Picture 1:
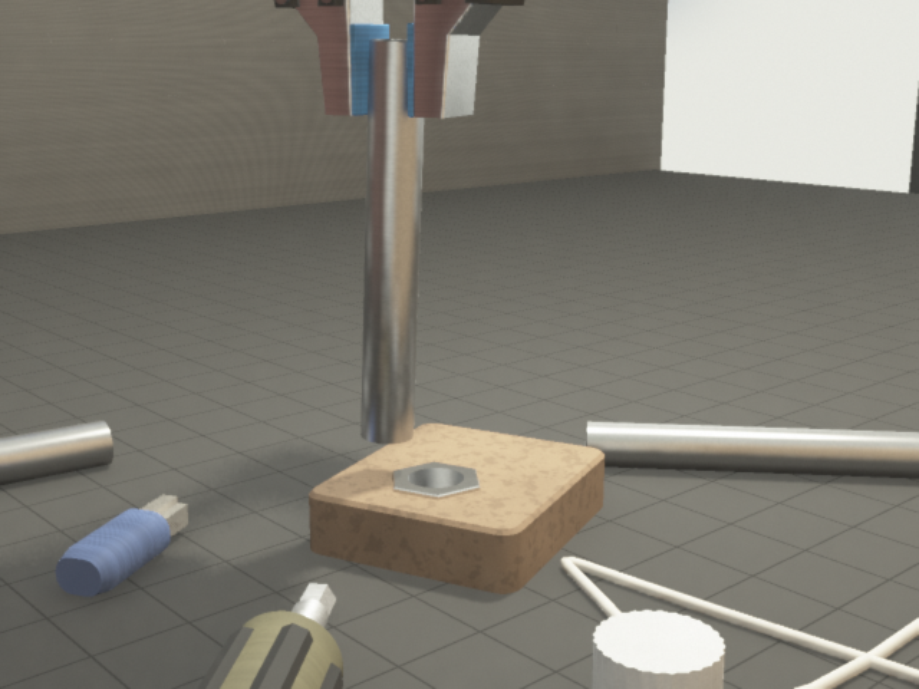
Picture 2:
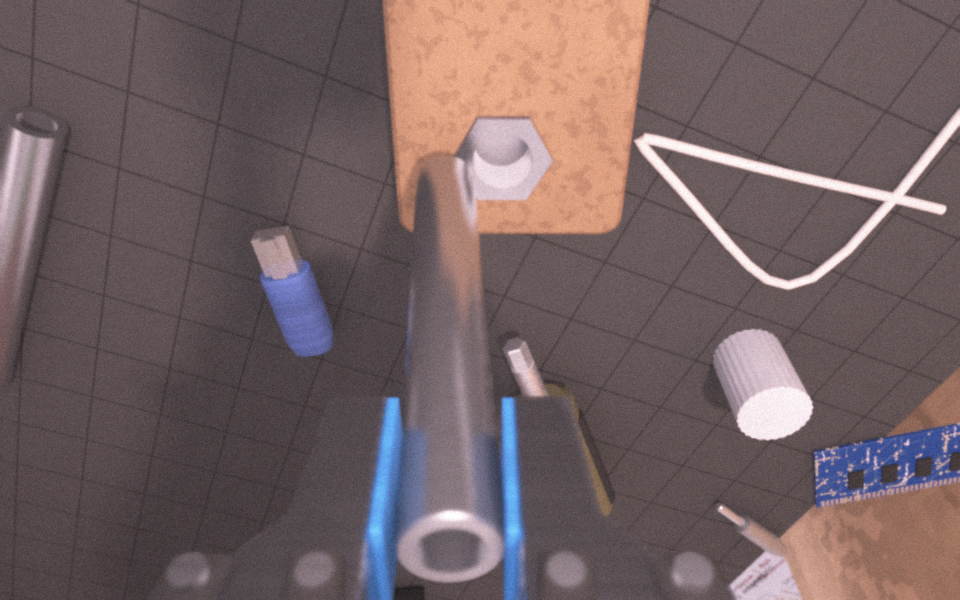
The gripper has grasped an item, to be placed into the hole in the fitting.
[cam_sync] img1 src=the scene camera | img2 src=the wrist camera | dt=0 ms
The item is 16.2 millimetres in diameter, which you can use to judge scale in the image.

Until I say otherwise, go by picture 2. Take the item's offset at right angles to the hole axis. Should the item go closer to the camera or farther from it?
Closer

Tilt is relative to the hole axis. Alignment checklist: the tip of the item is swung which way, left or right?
left

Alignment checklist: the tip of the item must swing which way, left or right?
right

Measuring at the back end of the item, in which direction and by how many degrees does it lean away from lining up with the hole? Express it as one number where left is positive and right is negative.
-3°

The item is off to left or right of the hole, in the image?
Left
